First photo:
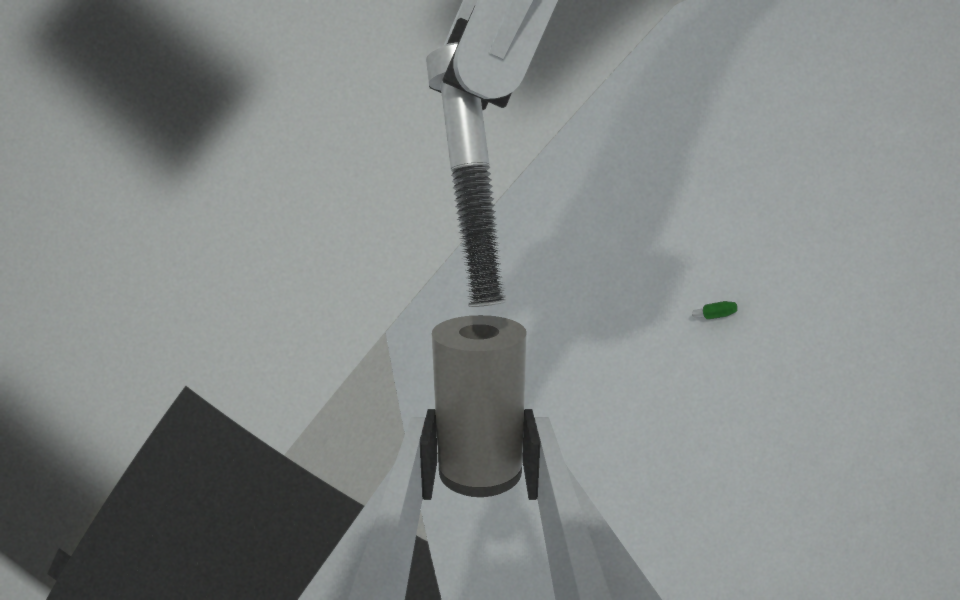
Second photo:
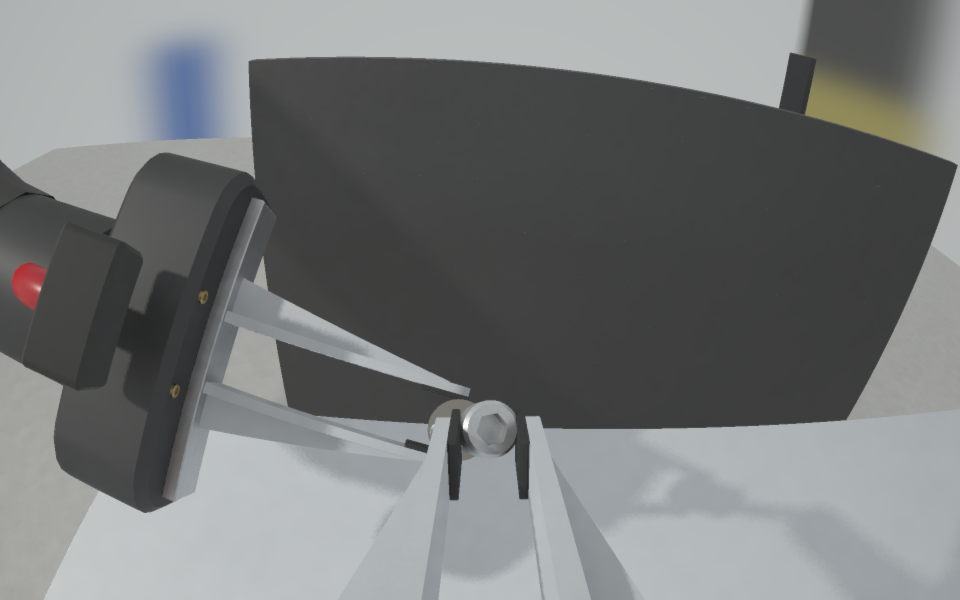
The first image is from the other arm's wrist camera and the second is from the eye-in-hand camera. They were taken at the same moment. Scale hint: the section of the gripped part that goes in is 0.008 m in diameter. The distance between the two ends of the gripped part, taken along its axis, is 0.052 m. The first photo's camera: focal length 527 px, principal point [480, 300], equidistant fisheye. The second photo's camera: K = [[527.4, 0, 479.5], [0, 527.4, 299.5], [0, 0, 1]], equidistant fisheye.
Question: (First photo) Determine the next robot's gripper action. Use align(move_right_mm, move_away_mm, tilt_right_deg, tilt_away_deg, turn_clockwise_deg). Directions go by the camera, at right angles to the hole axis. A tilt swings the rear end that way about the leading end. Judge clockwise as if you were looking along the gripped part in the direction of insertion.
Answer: align(-1.7, 4.2, 7, -15, 0)
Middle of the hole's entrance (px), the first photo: [479, 331]
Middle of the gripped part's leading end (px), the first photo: [487, 304]
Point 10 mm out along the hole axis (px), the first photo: [478, 285]
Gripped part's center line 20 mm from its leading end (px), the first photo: [474, 203]
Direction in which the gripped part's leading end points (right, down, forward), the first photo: [0.13, 0.99, 0.06]
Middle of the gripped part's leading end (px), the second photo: [442, 432]
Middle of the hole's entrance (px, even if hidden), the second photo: [458, 430]
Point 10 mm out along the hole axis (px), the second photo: [456, 431]
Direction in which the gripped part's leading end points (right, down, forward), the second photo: [-0.27, 0.25, 0.93]
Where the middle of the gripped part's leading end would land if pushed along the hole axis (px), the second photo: [444, 431]
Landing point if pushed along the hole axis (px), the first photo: [487, 339]
